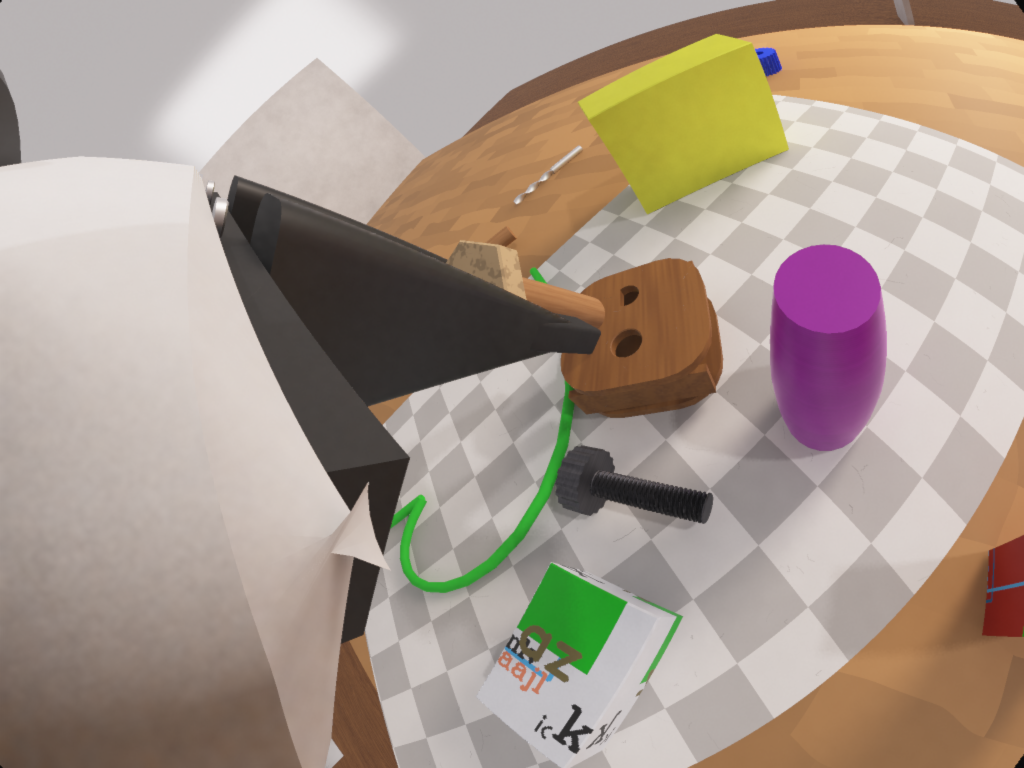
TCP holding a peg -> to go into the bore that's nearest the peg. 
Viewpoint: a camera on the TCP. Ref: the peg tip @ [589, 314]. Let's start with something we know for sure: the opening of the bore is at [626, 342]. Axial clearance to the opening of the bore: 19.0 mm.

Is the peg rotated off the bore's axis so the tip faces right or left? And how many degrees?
right, 18°

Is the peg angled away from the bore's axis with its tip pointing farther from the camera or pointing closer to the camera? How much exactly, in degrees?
farther, 26°

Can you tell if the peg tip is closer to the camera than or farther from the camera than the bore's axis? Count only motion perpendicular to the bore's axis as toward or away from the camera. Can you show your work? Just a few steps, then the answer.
Tip at [589, 314], bore at [626, 342]
Gap along the axis ≈ 19.0 mm
Pushed straight in, it lands at [613, 345]
Its miss has a component of 6.1 px farther from the camera
Scale that way ≈ 1.92 px/mm
Offset = 6.1 / 1.92 = 3.2 mm
Answer: farther

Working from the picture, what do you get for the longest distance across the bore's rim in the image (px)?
33 px

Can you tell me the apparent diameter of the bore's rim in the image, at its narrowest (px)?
24 px

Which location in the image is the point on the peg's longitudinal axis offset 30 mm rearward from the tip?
[537, 303]

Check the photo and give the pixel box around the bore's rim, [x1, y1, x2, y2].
[611, 329, 641, 356]

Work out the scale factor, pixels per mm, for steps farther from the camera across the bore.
2.0

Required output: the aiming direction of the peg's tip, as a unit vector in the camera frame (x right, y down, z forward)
[0.65, -0.04, 0.75]

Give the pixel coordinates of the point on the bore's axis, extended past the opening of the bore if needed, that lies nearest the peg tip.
[603, 311]
